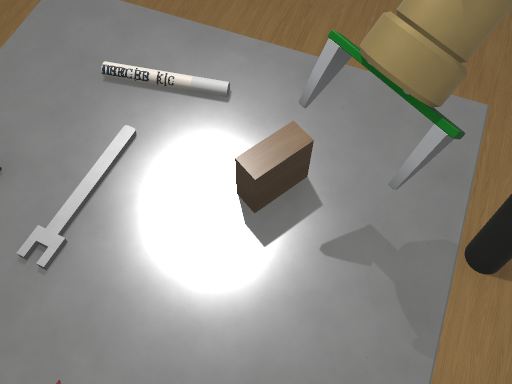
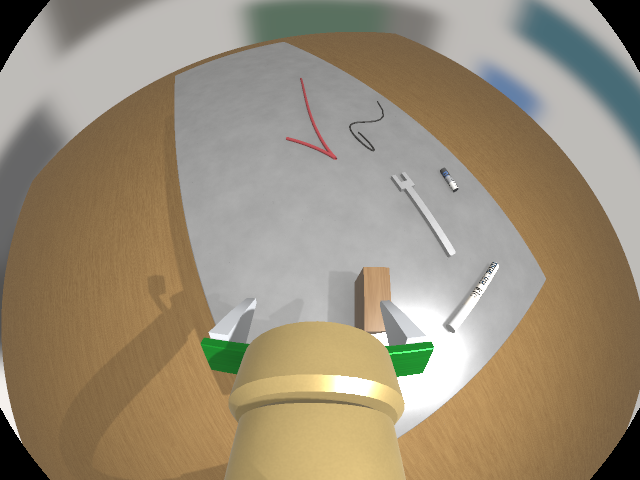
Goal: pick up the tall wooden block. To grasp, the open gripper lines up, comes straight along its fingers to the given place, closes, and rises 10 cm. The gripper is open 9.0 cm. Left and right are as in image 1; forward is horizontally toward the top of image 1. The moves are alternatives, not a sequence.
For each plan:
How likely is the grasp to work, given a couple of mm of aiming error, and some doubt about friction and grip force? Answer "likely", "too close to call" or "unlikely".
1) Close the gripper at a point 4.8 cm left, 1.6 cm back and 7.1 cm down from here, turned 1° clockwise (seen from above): unlikely
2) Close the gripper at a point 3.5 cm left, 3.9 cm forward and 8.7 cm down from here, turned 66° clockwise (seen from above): unlikely
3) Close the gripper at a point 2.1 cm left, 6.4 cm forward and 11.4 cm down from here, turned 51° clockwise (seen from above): unlikely
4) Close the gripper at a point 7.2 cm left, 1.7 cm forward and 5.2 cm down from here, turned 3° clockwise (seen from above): unlikely
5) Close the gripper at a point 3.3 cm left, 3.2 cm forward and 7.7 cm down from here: likely
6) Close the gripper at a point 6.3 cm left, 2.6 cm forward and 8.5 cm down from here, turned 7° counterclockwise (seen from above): likely
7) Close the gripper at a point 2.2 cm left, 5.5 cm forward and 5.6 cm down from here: unlikely
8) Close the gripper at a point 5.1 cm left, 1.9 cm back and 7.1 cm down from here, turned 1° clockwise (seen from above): unlikely
